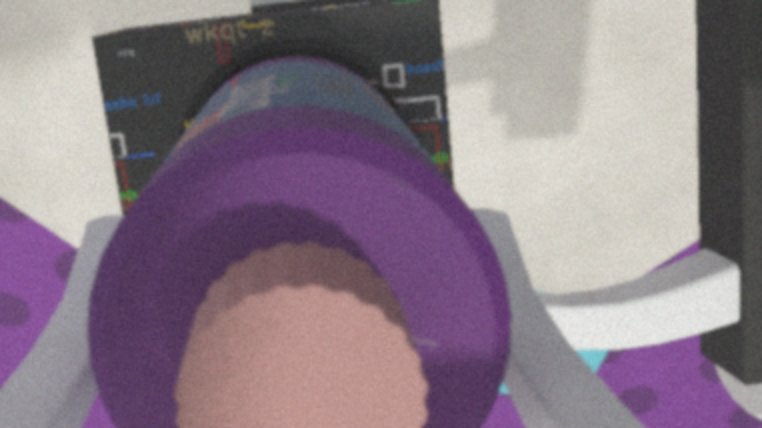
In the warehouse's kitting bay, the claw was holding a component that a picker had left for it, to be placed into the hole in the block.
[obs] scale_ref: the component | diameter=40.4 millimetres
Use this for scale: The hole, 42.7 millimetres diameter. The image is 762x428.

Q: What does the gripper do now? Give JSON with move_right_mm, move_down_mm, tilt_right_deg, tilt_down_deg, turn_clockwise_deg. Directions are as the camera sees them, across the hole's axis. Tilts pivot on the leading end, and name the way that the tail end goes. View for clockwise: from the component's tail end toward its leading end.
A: {"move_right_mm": 0.6, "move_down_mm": 0.0, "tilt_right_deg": 0, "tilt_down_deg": 0, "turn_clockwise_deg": 0}
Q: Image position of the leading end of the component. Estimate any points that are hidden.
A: (297, 165)
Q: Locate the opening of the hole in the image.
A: (300, 163)
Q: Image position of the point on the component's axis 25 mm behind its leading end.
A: (298, 195)
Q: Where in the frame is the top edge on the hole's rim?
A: (300, 49)
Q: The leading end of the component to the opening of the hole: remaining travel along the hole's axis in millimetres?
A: Hard to tell from nearly end-on: about 0 to 4 mm. A side view would help.
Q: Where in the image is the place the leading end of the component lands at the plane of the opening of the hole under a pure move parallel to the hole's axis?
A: (297, 163)
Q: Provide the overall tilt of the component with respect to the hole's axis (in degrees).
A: 0
